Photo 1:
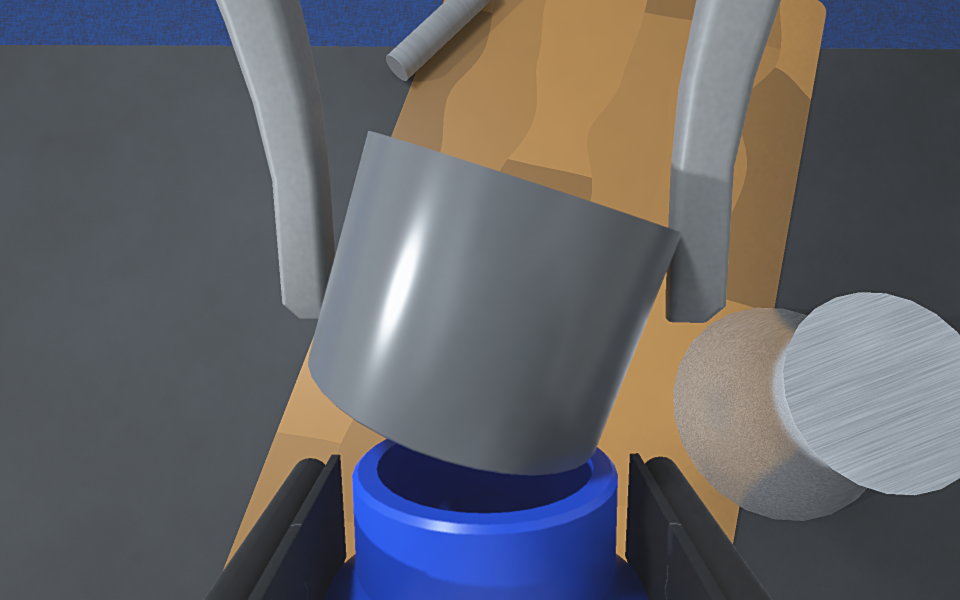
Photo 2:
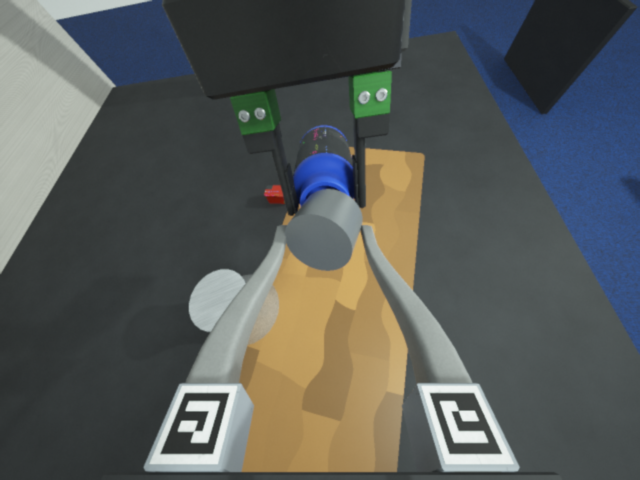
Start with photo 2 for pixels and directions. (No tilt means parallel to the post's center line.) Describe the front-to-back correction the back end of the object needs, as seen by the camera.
Leaning away from the camera

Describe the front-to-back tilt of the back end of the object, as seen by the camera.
Leaning toward the camera

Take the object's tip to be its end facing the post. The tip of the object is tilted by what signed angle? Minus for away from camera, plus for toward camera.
-3°

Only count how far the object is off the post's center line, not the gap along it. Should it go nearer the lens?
Yes

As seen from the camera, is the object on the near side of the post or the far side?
far

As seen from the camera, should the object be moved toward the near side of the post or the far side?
near

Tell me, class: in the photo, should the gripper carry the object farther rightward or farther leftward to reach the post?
It should carry it farther leftward.

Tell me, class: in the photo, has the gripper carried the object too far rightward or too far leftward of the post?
It has carried it too far rightward.

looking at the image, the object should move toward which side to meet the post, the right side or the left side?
the left side

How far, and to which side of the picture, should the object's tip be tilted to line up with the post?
19° to the left

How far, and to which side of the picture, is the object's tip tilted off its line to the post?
19° to the right

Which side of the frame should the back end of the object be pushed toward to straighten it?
Right
